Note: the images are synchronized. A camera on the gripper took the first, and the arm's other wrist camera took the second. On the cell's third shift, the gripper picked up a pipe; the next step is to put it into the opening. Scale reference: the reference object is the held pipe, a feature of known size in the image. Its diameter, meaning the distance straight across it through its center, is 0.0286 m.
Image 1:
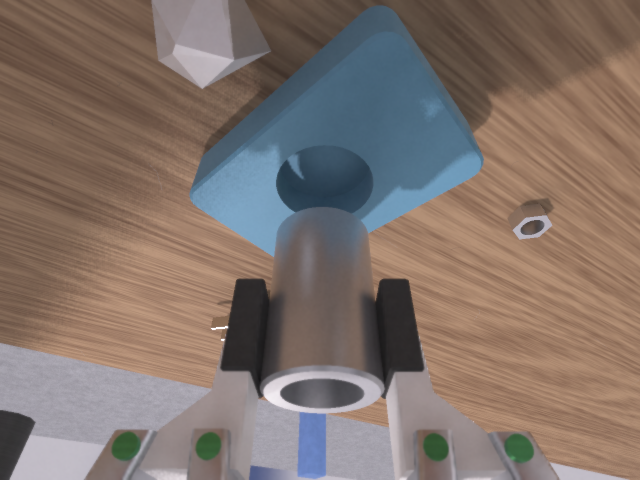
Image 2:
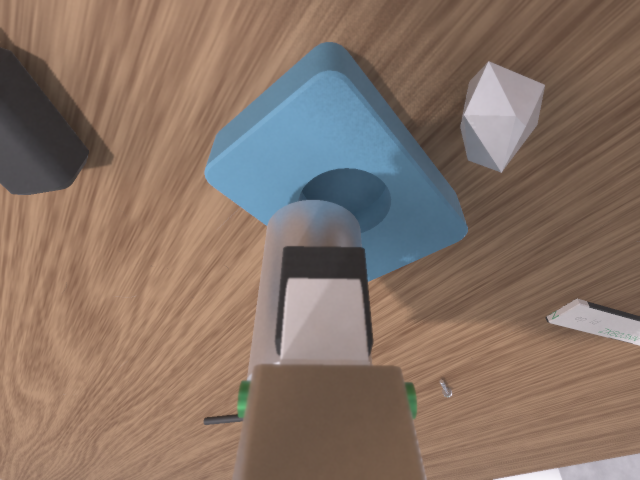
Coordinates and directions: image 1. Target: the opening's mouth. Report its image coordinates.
(324, 186)
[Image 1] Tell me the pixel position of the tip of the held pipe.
(322, 240)
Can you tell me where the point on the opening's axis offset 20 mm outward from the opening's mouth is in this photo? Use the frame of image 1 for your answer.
(324, 233)
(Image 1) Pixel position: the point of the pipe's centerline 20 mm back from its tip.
(322, 294)
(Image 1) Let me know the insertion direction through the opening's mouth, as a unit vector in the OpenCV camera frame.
[0.01, -0.75, 0.66]
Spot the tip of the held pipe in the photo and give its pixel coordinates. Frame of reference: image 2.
(313, 234)
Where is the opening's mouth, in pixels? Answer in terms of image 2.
(344, 205)
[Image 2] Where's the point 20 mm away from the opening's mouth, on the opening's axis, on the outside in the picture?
(347, 251)
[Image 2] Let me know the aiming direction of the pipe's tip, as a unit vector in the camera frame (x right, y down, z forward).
[0.01, -0.75, 0.66]
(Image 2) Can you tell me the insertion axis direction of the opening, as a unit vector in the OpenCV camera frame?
[0.01, -0.75, 0.66]
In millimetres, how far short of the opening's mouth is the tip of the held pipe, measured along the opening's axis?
13.8 mm
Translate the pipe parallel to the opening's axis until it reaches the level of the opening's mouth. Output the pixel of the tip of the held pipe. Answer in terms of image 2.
(314, 203)
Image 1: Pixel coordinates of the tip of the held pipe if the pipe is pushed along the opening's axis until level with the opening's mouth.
(322, 209)
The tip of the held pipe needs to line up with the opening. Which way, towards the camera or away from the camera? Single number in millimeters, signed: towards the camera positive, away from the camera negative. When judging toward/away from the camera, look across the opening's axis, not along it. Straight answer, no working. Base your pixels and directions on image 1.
10.0
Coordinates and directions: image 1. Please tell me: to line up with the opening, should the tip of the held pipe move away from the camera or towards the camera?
towards
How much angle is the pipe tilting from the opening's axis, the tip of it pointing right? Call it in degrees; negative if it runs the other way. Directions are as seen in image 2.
0
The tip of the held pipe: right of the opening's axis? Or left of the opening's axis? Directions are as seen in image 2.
left
